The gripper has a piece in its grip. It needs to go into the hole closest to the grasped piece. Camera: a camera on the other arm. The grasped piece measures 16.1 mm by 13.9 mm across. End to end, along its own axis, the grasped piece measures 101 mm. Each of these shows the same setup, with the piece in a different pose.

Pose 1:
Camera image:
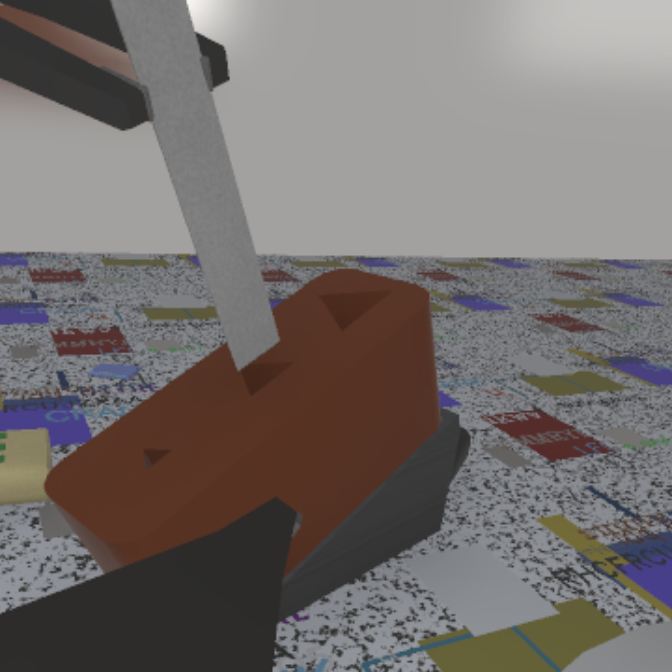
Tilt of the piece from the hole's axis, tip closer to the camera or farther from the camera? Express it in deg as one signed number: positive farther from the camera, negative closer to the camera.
-1
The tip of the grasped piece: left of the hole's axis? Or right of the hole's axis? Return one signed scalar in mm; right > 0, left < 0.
-1.5
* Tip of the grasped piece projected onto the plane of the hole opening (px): (254, 371)

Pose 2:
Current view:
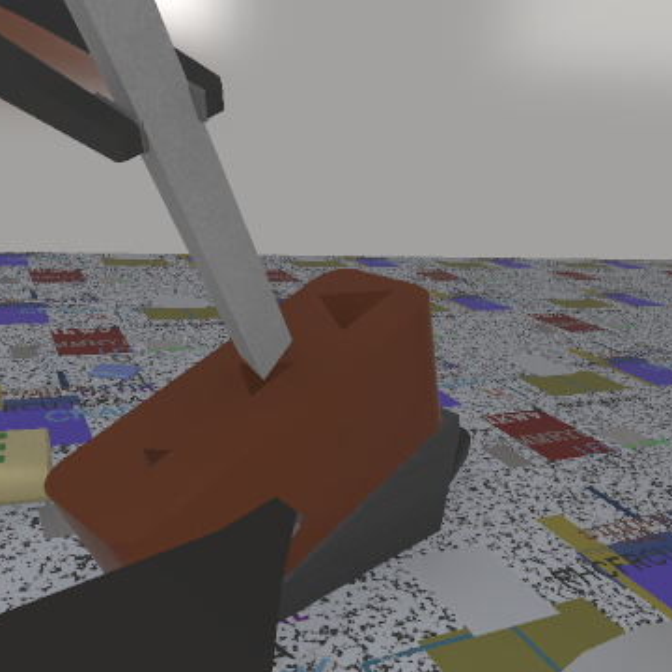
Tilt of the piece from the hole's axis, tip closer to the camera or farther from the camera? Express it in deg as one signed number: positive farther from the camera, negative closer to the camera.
4
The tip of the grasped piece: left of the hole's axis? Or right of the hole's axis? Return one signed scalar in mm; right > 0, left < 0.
2.4
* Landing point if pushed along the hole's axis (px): (268, 368)

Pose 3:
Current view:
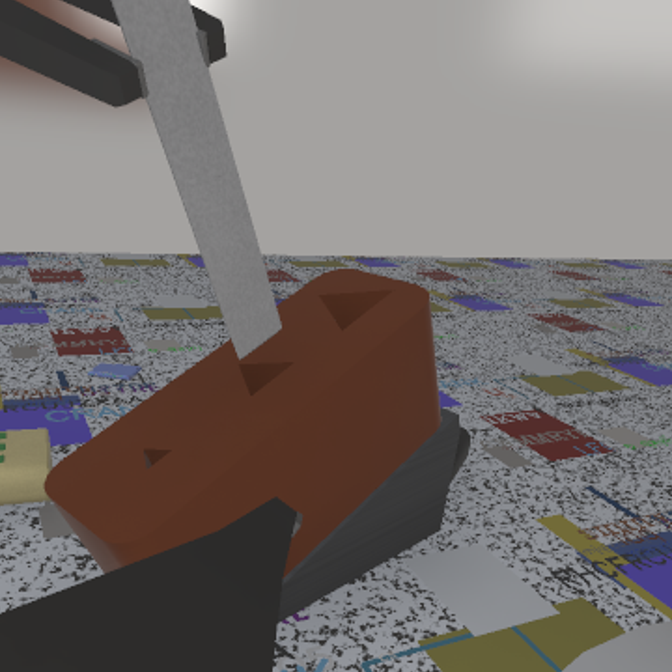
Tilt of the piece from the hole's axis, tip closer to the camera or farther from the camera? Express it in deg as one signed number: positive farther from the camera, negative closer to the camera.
0
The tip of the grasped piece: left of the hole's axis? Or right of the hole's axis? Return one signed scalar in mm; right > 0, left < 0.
0.0
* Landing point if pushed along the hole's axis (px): (261, 373)

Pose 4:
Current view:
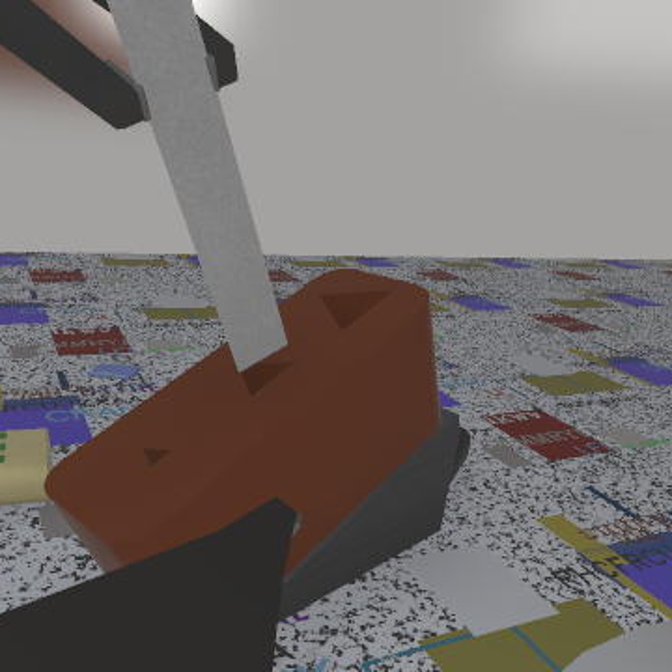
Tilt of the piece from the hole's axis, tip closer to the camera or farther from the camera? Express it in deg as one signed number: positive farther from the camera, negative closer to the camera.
0
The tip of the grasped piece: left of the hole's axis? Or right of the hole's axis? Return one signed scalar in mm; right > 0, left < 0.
0.2
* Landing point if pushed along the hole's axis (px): (262, 374)

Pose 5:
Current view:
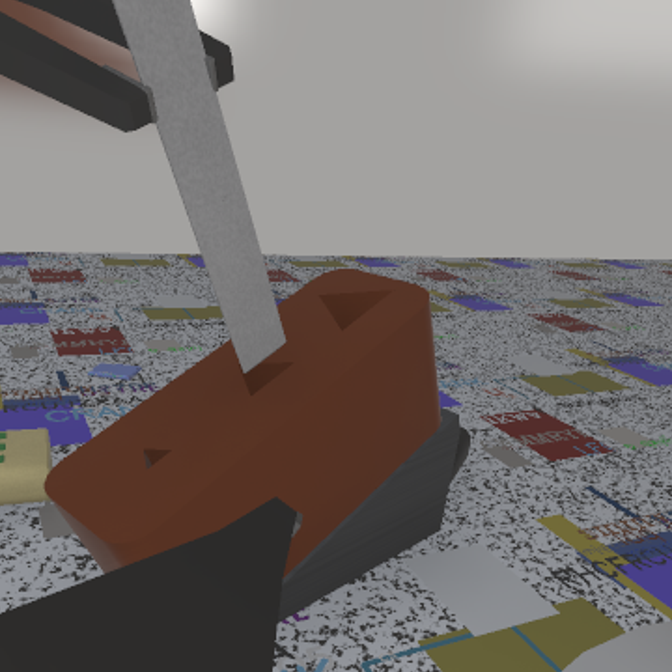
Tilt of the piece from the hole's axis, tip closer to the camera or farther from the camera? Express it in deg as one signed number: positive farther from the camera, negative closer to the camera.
0
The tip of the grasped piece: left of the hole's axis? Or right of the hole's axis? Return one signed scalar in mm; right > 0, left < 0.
0.0
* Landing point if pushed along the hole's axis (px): (261, 373)

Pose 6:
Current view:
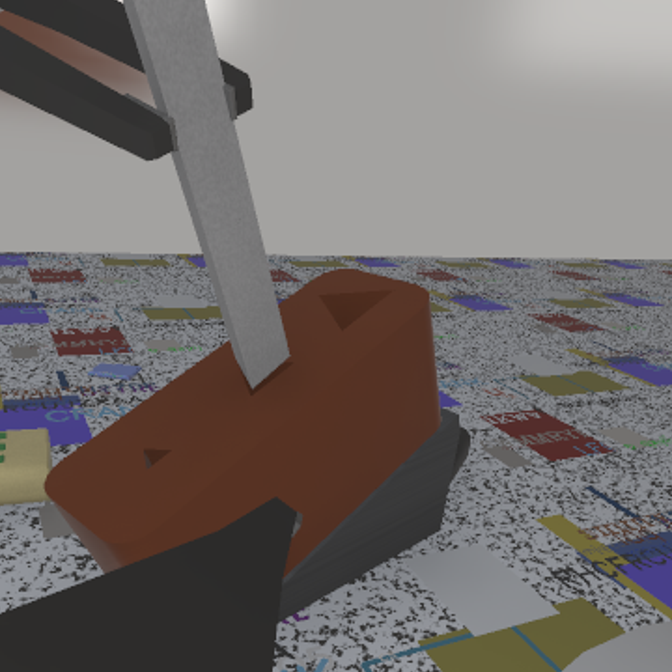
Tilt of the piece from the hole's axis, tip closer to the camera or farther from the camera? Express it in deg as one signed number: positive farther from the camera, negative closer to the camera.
3
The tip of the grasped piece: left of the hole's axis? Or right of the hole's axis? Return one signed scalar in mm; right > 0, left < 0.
0.0
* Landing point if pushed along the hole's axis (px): (261, 373)
